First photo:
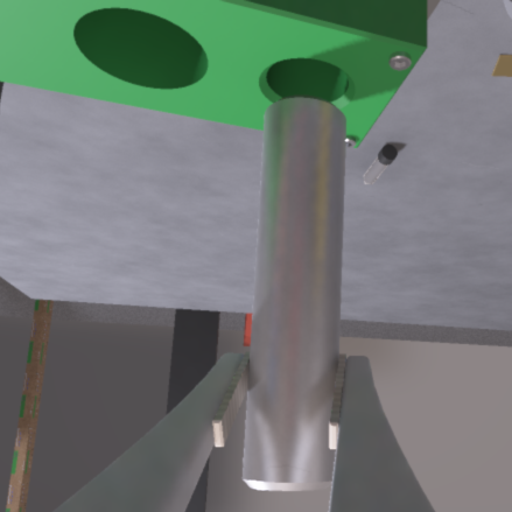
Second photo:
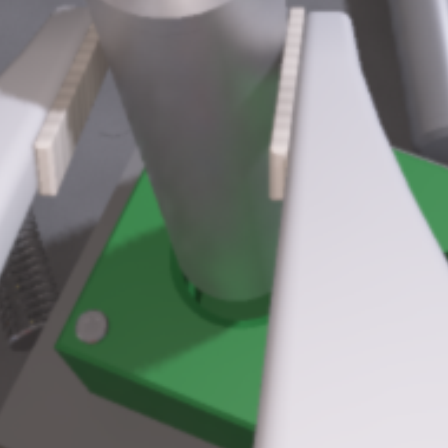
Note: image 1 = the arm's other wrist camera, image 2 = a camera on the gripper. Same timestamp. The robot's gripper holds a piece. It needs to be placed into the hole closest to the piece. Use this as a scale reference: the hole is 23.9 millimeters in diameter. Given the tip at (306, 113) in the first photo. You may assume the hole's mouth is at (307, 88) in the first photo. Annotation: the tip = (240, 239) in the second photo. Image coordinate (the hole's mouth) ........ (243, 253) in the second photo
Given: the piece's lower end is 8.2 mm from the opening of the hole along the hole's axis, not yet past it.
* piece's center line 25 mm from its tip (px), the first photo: (302, 195)
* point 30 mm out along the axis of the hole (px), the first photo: (302, 184)
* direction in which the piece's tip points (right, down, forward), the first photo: [0.02, -0.98, 0.19]
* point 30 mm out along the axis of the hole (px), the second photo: (230, 195)
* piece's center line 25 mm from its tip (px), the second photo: (229, 187)
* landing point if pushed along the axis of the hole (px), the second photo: (243, 254)
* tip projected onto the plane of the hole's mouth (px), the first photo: (307, 87)
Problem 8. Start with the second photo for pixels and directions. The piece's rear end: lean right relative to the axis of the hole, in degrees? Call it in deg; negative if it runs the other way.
+0.4
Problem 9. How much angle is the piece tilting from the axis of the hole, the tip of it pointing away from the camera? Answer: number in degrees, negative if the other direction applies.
-0.9
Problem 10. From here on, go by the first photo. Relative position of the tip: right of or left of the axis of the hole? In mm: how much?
0 mm
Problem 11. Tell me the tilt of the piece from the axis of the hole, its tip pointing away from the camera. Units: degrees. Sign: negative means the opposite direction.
-0.9
